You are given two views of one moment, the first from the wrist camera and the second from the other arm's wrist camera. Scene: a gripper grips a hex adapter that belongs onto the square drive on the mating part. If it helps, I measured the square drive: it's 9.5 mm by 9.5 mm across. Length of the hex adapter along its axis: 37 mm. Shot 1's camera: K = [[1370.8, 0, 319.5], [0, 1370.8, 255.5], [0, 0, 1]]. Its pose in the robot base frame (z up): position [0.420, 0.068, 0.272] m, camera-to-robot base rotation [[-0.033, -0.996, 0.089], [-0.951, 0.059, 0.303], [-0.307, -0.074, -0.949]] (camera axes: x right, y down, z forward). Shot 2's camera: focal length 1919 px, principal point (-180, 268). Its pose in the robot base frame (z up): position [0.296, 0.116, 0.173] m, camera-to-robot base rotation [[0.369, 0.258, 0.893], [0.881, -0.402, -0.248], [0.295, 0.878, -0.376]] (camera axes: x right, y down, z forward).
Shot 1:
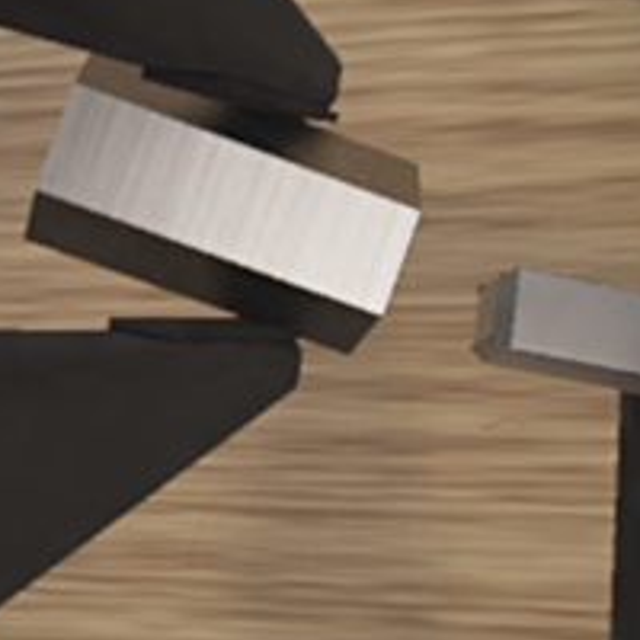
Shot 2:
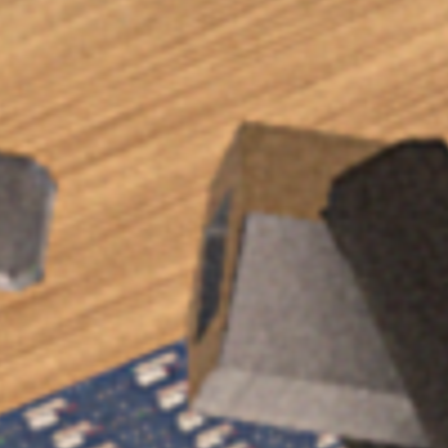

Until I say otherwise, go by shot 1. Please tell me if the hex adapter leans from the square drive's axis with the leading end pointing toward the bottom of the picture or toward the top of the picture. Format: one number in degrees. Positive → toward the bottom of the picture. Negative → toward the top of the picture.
8

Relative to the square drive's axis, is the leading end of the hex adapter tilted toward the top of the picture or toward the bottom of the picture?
Down

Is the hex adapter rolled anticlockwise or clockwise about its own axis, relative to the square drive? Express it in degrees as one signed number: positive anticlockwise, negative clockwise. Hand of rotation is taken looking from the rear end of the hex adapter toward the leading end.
-17

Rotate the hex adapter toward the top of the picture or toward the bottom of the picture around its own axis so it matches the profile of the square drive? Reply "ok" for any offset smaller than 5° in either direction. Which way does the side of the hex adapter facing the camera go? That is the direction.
Up

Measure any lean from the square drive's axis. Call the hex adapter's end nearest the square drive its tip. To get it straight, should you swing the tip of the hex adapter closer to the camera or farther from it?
farther

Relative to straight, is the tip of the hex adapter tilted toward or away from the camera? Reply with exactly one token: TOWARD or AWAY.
TOWARD

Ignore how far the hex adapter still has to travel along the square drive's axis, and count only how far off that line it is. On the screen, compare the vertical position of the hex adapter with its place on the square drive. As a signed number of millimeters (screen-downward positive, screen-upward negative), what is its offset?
-3.3 mm

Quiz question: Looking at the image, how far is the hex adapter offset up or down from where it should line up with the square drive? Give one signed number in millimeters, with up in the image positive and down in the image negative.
+3.3 mm
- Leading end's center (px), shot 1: (386, 260)
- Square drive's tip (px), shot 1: (485, 312)
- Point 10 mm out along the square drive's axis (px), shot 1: (399, 294)
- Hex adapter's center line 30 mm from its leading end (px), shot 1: (122, 163)
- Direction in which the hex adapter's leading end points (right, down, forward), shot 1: [0.93, 0.34, 0.14]
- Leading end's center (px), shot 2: (213, 267)
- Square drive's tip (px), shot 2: (47, 227)
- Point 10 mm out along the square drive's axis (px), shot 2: (184, 247)
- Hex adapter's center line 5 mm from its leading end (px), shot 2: (281, 277)
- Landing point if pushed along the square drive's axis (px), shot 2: (49, 243)
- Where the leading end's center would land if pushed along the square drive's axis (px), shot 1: (491, 282)

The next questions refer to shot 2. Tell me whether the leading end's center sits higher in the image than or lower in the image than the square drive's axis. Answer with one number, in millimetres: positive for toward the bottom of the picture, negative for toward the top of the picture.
1.1

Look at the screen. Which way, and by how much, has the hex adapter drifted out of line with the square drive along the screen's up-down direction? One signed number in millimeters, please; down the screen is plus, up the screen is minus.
+1.1 mm
